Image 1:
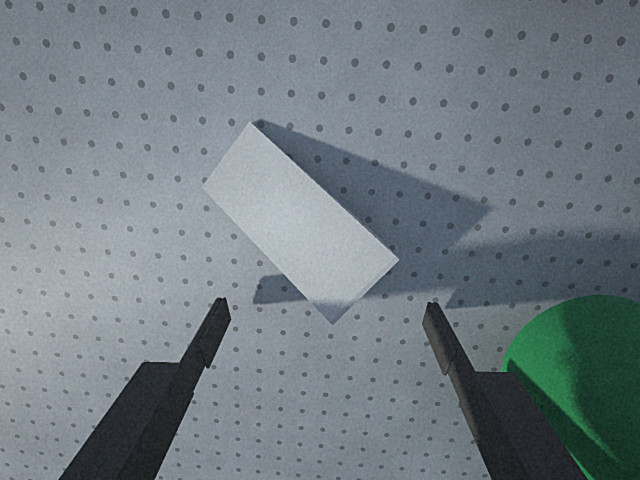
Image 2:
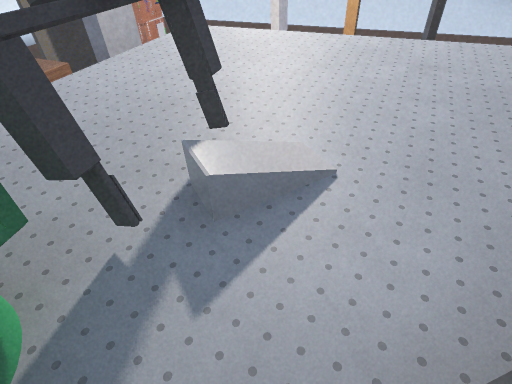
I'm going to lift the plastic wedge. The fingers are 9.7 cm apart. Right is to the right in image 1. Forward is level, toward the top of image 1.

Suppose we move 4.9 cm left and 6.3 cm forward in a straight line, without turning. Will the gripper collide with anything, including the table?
Yes
